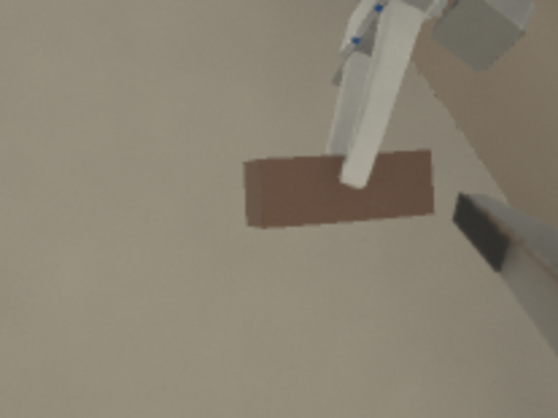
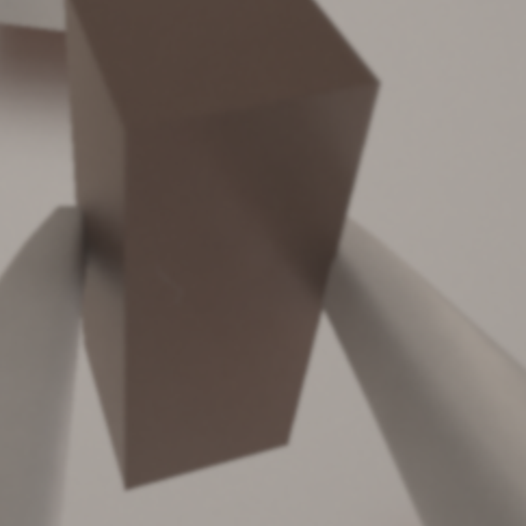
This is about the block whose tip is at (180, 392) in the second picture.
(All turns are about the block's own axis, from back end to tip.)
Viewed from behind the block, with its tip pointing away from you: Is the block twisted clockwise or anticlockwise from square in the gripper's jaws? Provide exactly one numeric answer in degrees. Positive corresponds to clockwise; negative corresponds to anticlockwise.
-16
